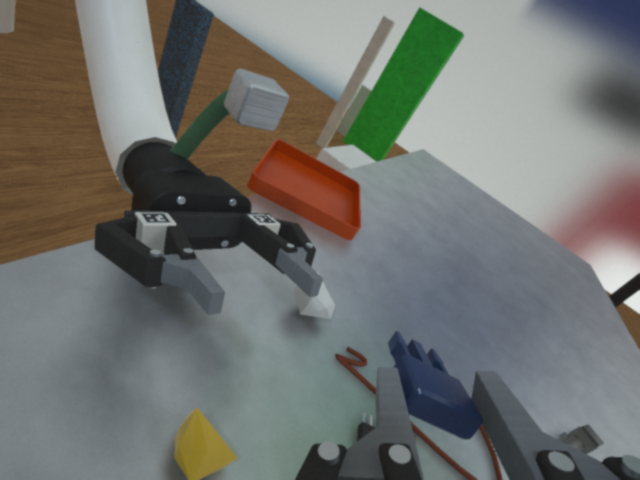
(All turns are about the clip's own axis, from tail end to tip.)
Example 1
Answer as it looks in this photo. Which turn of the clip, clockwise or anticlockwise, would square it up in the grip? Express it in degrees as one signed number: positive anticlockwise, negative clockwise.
28.4

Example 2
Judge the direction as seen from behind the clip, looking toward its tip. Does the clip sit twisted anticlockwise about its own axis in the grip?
no

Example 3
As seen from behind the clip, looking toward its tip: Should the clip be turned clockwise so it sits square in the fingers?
no

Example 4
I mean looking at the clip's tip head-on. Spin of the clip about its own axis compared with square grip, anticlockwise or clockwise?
anticlockwise
